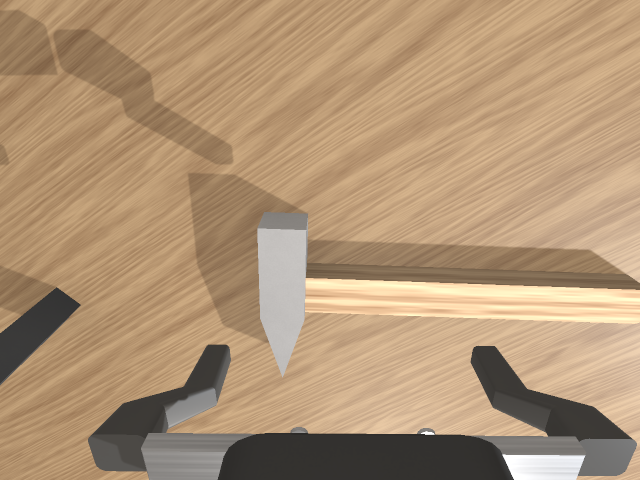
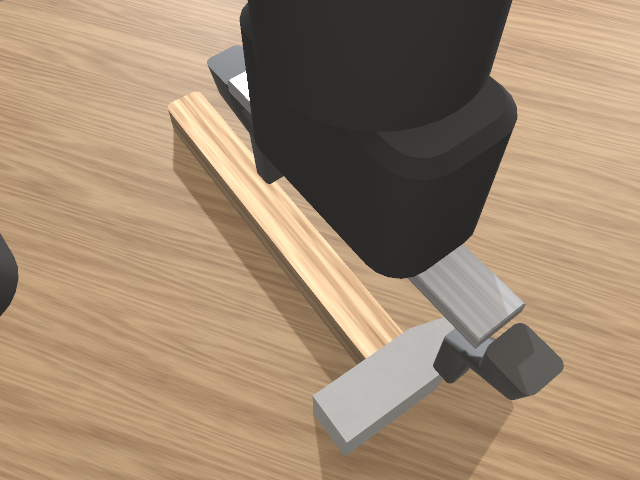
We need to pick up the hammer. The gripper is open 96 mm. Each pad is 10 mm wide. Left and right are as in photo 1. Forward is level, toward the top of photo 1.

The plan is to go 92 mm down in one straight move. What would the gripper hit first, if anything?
The hammer
